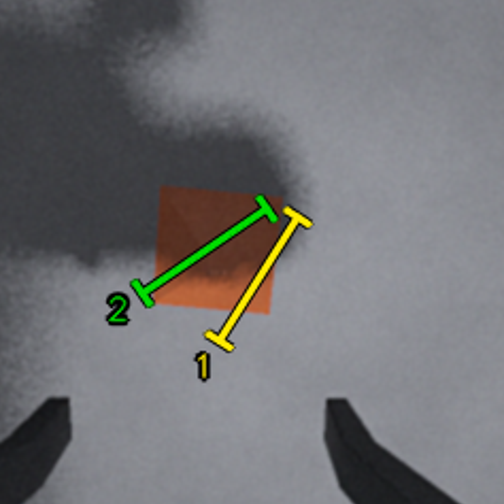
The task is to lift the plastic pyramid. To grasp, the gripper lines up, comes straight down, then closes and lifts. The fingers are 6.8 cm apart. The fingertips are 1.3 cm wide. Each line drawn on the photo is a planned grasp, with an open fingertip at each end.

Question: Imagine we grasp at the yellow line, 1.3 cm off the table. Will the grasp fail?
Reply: Yes.
